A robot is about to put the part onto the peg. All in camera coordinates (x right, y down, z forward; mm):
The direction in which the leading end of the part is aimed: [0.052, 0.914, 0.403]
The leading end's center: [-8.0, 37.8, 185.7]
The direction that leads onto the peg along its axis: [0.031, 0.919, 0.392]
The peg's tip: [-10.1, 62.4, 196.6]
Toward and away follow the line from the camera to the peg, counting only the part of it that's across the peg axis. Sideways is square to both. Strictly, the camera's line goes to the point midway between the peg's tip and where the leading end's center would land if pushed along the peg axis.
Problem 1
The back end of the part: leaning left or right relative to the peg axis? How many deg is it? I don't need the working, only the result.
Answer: left, 1 degree
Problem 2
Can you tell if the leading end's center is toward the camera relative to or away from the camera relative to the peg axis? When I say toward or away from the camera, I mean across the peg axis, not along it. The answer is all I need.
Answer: toward
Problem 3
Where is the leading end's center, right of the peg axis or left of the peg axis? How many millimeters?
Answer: right, 2.9 mm
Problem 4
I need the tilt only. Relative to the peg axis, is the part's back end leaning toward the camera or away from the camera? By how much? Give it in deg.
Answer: toward, 1 degree
